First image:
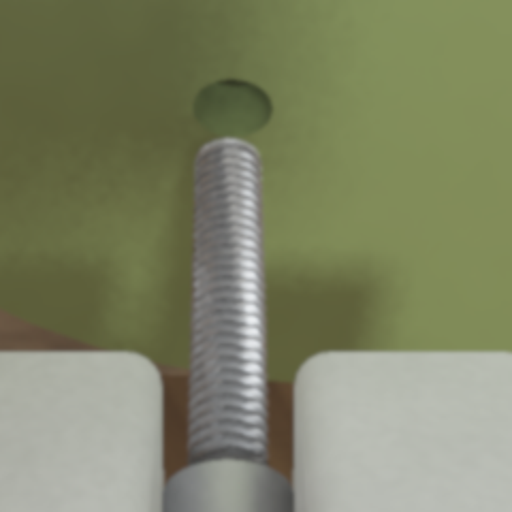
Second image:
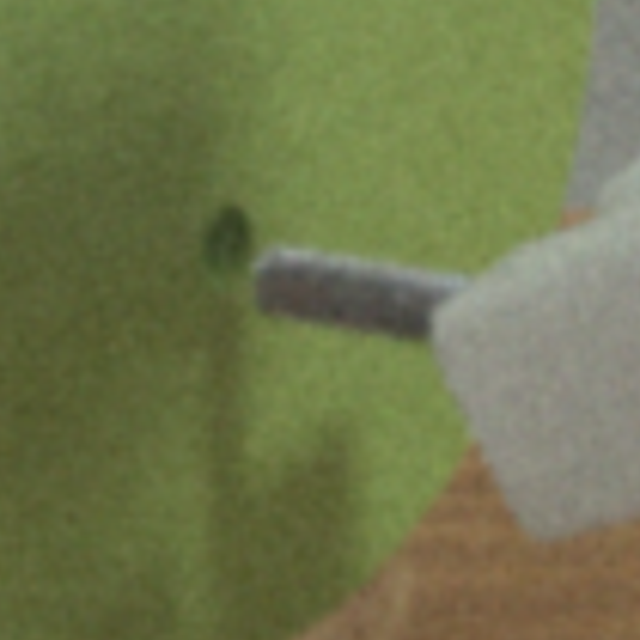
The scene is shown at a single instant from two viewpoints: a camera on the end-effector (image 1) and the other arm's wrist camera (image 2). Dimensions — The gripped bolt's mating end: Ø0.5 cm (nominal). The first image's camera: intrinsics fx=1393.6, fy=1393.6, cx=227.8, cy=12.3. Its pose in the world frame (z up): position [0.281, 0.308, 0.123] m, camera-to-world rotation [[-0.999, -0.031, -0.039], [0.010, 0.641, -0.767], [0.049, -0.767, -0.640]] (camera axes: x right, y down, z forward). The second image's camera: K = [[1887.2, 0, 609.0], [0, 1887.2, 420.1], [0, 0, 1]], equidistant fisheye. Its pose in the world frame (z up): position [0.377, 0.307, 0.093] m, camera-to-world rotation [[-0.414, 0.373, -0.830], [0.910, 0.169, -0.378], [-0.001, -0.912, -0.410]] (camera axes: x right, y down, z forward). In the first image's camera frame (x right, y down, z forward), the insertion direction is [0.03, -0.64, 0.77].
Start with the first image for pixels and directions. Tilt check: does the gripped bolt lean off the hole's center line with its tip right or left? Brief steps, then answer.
Tip at (228, 159)
20 mm back along its center line: (228, 390)
If it were straight, that would be at (217, 389)
The difference has a component of 10.9 px right
At about 15.99 px/mm, that's 10.9 / 15.99 = 0.7 mm
Its back end leans asin(0.7 / 20) = 2° that way, so its tip points left
Answer: left

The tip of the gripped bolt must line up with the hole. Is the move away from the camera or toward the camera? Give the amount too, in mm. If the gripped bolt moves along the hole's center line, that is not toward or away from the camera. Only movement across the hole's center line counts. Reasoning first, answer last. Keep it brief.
The first image: tip at (228, 159), hole at (232, 108)
The second image: tip at (270, 281), hole at (228, 249)
Let g be the gap along the axis, d the offset away from the first image's camera, and s the offset to the right in the first image
s ≈ -0.2 mm
In the first image it looks 3.8 mm out along the axis: 0.69 g + 0.72 d = 3.8
In the second image it looks 1.7 mm across the axis (down is positive): 0.91 d - 0.41 s = 1.7
Solving: g = 3.7 mm, d = 1.8 mm
Answer: toward, 1.8 mm
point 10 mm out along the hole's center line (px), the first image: (228, 208)
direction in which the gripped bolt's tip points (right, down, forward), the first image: [0.00, -0.64, 0.77]
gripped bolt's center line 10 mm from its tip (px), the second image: (394, 302)
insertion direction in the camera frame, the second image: [-0.89, -0.19, 0.41]
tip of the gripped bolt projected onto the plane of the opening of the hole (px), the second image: (229, 274)
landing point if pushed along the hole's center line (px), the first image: (229, 125)

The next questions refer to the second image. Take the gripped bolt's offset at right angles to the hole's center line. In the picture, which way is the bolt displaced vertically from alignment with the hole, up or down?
Down

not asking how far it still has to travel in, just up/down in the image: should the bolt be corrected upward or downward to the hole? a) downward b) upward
b
